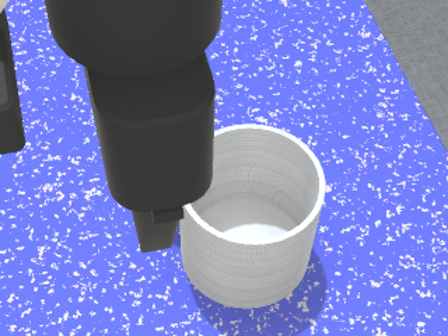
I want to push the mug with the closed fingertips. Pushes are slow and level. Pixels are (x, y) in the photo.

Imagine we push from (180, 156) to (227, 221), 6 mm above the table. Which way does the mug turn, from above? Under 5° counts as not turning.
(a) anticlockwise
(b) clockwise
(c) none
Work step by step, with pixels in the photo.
In the photo, it goes mostly down.
The center of mass is at (239, 220). Projected to the push's height, it's at (237, 243).
The push's line passes through the center of mass.
Pushing down, through the center of mass, slides it with almost no turn.
Answer: c
